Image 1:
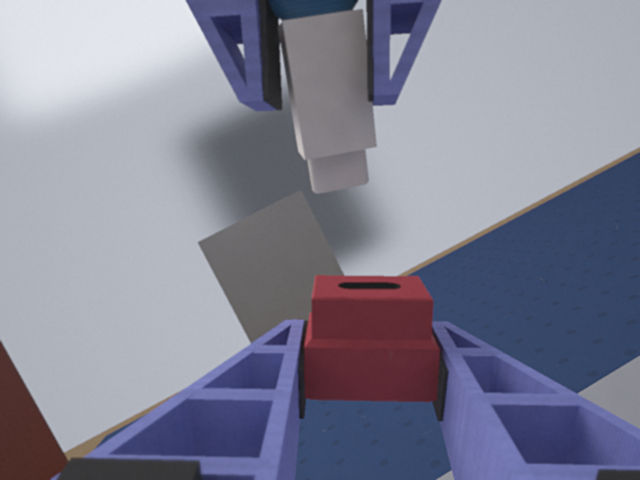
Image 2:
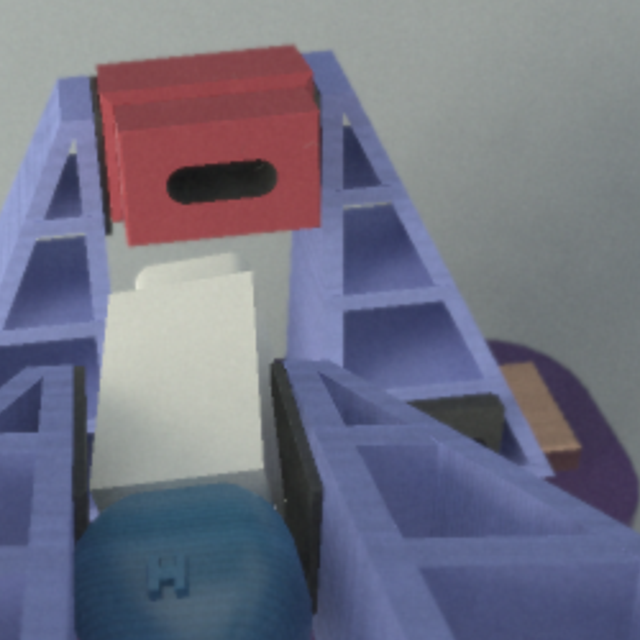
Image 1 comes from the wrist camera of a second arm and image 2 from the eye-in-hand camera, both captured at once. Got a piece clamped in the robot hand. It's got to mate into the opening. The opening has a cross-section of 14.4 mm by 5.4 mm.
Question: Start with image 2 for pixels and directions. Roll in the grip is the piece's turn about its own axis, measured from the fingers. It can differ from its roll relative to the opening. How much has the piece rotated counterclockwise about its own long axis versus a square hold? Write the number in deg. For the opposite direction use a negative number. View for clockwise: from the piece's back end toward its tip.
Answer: 15
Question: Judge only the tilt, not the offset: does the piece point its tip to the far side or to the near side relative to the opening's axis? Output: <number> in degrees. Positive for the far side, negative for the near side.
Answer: -8
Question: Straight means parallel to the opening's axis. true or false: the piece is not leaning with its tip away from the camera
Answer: true
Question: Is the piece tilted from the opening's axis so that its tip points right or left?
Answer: right
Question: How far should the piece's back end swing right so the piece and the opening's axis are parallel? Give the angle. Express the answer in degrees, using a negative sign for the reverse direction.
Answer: 10
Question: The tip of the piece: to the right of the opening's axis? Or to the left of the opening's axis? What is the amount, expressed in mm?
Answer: 6.4 mm left
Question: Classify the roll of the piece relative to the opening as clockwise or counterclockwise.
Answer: counterclockwise
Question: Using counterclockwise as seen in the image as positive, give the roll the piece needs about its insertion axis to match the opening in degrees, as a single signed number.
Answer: -11
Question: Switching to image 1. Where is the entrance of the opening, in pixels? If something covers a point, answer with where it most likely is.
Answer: (369, 285)
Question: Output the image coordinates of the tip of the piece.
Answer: (341, 187)
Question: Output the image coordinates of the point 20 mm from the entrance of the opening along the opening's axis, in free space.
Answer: (371, 198)
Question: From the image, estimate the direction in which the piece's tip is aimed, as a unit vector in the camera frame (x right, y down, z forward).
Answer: [0.15, 0.92, 0.37]
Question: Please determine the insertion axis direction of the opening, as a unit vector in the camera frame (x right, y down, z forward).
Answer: [0.00, 0.98, 0.21]
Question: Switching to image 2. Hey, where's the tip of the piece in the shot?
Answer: (192, 271)
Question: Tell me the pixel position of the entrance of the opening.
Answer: (222, 182)
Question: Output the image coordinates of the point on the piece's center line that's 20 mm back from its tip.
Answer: (191, 406)
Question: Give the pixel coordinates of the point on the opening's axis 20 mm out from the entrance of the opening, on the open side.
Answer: (249, 256)
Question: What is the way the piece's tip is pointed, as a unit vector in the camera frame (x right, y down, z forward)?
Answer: [0.09, -0.56, 0.83]
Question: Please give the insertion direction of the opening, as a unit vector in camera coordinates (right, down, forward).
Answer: [-0.03, -0.40, 0.92]
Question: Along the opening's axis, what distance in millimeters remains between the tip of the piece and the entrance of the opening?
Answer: 22.4 mm
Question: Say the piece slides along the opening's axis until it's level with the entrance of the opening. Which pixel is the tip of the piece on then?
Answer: (170, 185)
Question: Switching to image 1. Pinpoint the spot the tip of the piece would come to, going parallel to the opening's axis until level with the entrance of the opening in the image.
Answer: (340, 285)
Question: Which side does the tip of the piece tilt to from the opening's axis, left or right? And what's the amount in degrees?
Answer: 8 degrees right
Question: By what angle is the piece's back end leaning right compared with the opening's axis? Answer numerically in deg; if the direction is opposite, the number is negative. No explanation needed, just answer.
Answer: -8
